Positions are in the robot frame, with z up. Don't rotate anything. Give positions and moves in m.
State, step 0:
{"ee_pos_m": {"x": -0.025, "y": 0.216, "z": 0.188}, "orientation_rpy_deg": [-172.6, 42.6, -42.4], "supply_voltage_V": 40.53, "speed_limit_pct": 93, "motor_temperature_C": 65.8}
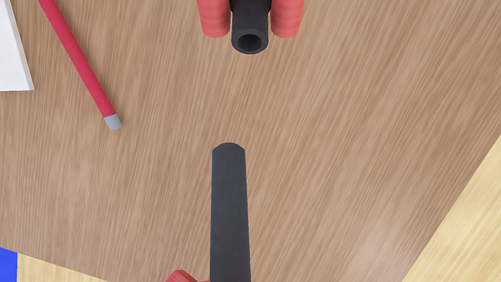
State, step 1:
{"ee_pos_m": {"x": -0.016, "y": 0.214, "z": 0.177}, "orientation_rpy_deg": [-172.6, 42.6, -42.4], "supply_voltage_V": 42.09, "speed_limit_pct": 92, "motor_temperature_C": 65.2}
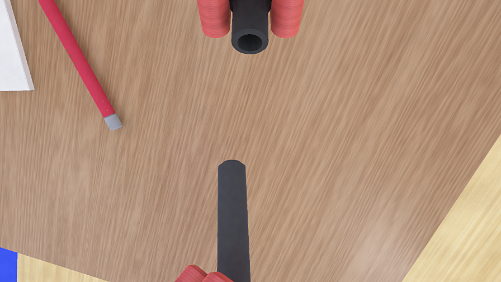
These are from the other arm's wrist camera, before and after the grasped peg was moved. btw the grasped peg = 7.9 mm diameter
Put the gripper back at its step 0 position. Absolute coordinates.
{"x": -0.025, "y": 0.216, "z": 0.188}
